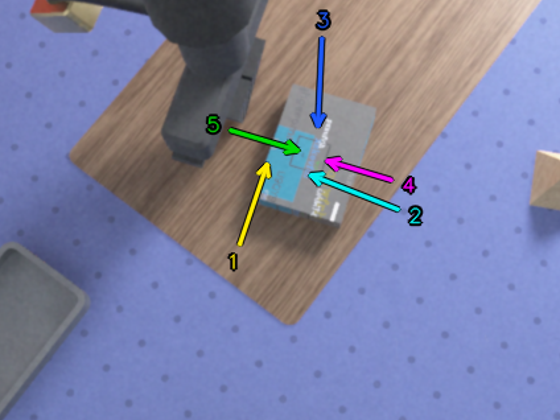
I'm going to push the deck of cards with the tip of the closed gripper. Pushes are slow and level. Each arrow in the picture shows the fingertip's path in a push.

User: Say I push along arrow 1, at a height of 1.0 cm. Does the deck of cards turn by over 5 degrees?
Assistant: Yes.

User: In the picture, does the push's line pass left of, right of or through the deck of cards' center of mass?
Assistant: Left of it
